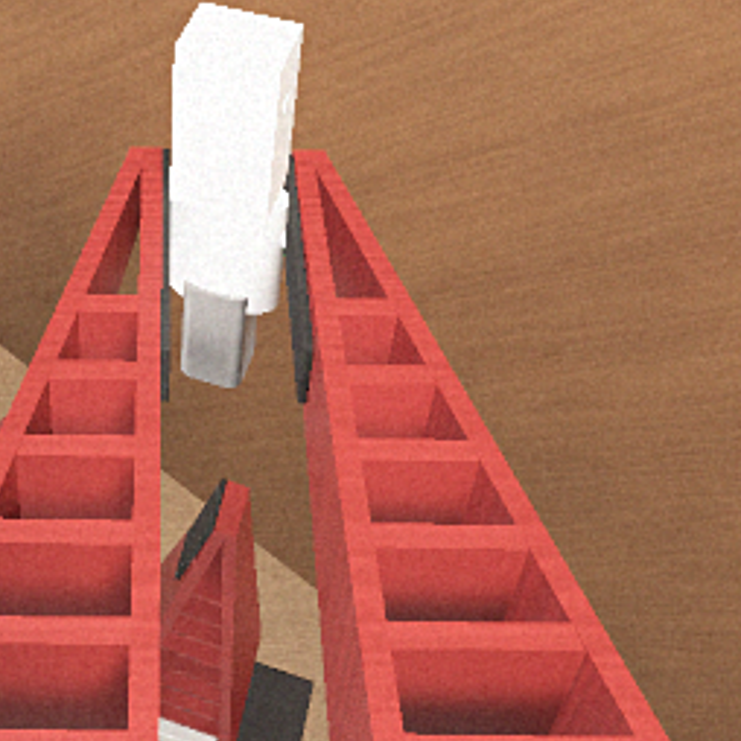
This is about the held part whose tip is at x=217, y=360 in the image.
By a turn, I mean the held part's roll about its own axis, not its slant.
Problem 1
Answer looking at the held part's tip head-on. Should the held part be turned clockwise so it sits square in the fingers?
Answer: yes
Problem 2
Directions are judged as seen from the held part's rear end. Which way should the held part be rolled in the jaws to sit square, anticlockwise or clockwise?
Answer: anticlockwise
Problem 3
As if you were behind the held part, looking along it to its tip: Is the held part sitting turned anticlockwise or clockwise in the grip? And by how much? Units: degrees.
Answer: clockwise, 19.9°
